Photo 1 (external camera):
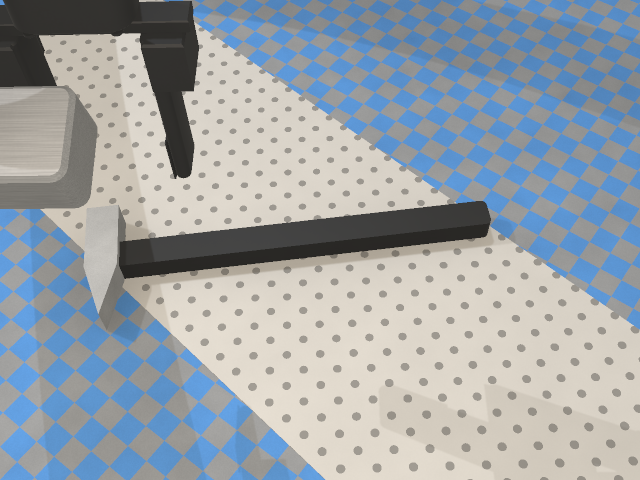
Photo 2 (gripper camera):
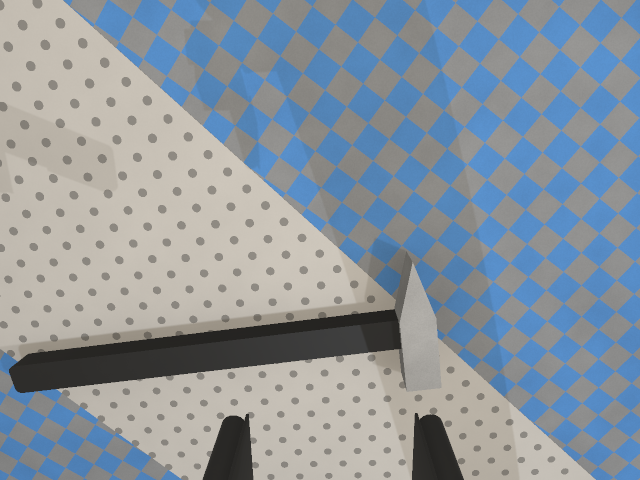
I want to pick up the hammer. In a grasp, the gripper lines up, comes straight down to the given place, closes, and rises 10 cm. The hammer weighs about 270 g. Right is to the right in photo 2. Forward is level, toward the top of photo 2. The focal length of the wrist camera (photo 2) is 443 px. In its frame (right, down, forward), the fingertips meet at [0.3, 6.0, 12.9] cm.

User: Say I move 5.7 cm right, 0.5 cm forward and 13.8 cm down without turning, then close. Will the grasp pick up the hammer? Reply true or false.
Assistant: true

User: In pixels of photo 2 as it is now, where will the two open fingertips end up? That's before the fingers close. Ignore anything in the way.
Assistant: [386, 272] and [466, 271]

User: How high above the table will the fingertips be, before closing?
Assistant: 1.2 cm
